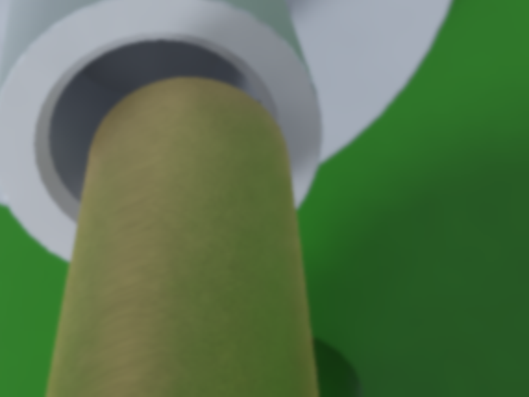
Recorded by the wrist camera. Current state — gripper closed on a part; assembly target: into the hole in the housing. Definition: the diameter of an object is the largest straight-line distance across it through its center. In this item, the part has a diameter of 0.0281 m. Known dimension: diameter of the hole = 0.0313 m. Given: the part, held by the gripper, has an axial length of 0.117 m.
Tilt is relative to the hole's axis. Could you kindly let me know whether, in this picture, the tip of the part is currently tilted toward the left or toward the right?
The tip is tilted toward the right.
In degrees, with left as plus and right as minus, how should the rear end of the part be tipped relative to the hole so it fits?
-4.6°
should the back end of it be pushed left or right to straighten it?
right
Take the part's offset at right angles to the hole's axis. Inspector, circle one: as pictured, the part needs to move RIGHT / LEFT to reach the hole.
Left
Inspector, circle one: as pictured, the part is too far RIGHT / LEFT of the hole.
Right
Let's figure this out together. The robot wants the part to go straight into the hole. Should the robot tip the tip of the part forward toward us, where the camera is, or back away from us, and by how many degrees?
Forward toward us, 2.3 degrees.
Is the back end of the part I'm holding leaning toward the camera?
Yes.
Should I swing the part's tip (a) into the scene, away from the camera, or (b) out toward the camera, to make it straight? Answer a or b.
b
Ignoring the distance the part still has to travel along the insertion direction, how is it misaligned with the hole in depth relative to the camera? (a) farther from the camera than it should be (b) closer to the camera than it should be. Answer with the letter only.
a
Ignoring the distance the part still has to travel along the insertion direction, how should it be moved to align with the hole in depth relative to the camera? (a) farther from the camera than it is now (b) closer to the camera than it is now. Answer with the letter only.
b
